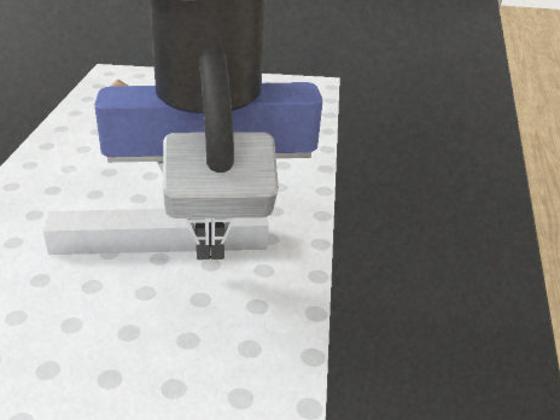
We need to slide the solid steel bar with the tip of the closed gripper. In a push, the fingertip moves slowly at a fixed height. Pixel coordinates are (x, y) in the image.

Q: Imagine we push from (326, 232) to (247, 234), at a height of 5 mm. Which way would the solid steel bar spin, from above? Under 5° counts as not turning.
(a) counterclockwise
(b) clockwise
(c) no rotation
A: c
